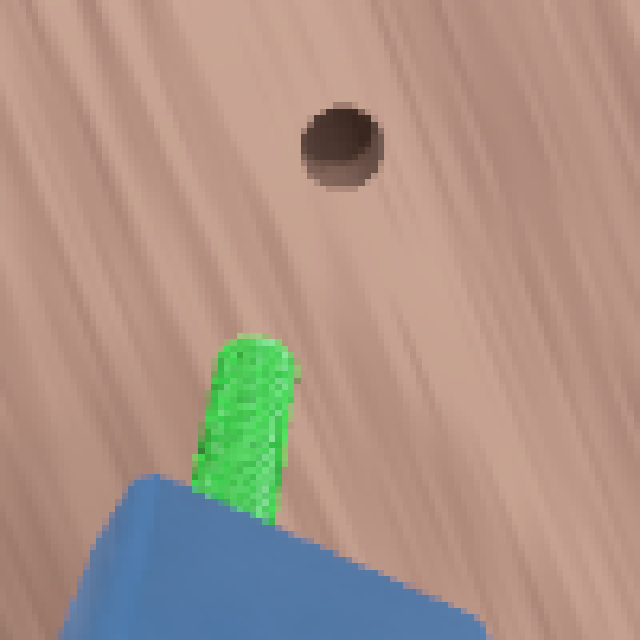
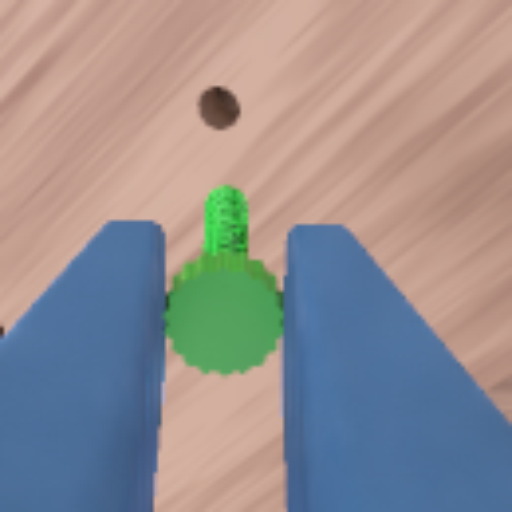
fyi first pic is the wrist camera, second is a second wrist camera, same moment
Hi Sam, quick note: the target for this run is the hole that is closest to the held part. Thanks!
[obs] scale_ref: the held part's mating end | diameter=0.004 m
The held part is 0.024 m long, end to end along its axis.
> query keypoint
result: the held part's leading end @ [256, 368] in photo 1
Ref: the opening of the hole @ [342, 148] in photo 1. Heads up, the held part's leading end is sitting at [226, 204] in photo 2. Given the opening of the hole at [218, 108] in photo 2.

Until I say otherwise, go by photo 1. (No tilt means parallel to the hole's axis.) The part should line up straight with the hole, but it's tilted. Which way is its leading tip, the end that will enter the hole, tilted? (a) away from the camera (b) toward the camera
b
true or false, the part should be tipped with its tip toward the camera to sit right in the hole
false
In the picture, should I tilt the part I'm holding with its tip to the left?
Yes
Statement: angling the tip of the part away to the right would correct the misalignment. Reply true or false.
false
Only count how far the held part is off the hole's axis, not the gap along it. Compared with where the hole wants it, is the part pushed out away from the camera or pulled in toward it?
Pushed out
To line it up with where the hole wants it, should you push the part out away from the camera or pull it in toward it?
Pull in
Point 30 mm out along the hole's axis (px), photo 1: [404, 319]
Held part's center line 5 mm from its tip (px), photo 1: [244, 436]
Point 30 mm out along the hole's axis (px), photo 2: [101, 212]
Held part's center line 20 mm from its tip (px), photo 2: [224, 300]
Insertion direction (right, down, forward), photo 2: [0.37, -0.44, 0.82]
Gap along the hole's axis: 18.6 mm
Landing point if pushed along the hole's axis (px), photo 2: [287, 139]
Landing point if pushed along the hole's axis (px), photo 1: [238, 254]
